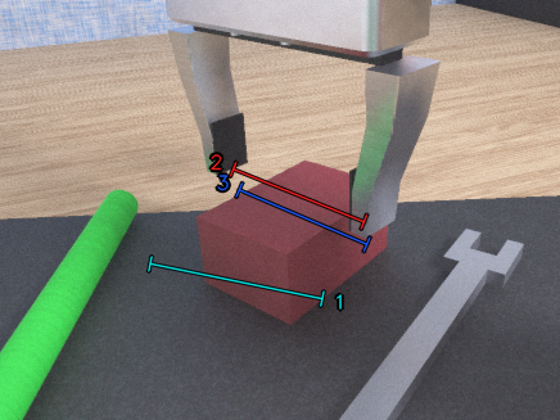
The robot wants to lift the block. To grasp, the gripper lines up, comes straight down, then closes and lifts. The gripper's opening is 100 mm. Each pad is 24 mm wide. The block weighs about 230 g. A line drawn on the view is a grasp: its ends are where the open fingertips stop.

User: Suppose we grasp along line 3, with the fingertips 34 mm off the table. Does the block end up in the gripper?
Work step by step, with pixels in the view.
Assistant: Open fingertips: [239, 189] and [366, 244]
Way in: clear.
The fingers overlap it by 9 mm from their tips.
Width at the pads: 65 mm
Once gripped, the pads press on it about 5° from head-on.
Weight: about 230 g
Center of mass: [298, 233], 1 mm horizontally from the middle of where it's gripped
The pads can hold that.
Answer: Yes.
